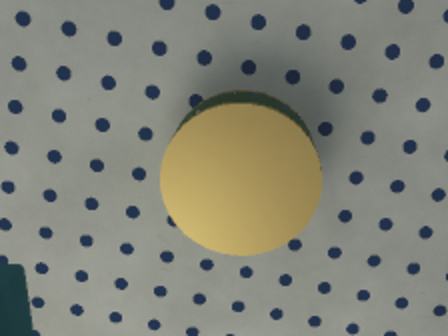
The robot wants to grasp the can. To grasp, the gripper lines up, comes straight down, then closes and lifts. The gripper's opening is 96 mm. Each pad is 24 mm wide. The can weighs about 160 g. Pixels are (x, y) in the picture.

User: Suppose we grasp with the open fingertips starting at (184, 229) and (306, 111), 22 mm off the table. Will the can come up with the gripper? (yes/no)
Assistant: yes
